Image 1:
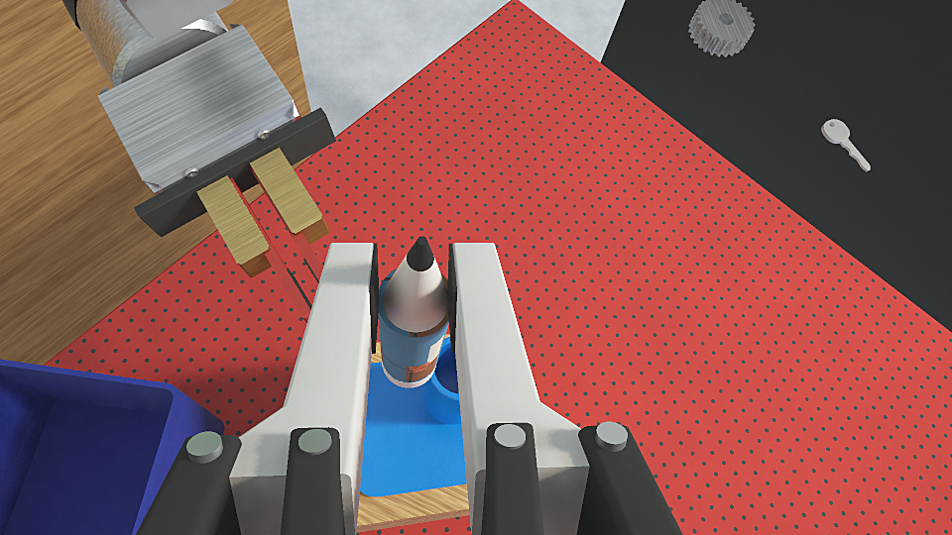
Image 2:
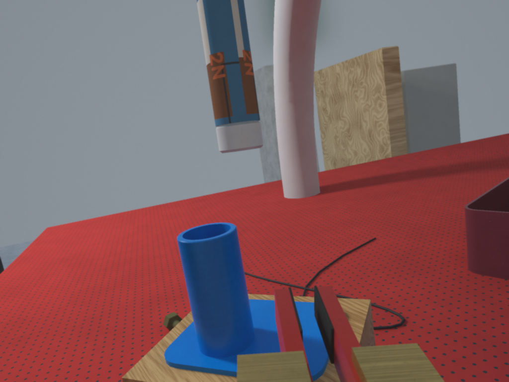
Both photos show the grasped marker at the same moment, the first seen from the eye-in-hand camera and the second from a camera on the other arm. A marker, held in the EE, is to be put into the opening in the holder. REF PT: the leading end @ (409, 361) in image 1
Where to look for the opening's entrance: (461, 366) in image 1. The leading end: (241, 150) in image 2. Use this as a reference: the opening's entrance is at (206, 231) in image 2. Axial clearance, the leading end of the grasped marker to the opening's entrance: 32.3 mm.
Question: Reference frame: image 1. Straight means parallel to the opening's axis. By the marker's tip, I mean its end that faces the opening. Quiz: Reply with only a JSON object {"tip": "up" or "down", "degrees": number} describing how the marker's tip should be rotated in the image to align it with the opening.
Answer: {"tip": "down", "degrees": 3}
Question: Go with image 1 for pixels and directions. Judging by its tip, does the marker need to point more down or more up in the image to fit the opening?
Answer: down
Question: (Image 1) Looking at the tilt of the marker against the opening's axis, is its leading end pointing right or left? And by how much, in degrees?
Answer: 1° left
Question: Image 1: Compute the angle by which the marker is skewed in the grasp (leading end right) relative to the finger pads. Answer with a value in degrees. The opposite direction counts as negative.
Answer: -2
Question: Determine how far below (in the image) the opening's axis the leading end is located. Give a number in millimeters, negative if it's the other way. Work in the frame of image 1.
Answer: 7.1
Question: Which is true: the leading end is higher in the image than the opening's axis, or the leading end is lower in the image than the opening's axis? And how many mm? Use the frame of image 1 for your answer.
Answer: 7.1 mm lower
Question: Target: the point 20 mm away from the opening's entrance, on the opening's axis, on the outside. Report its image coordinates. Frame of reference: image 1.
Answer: (466, 352)
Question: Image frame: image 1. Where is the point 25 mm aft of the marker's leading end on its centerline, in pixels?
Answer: (411, 344)
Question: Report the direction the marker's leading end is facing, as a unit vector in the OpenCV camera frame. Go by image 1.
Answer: [-0.12, 0.33, 0.94]
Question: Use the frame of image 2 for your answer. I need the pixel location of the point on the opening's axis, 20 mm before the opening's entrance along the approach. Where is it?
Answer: (198, 186)
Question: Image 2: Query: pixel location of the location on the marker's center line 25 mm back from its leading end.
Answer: (232, 86)
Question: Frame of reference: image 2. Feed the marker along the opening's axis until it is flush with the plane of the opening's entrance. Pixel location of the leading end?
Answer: (254, 227)
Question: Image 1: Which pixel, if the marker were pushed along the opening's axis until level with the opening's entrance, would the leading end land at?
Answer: (408, 383)
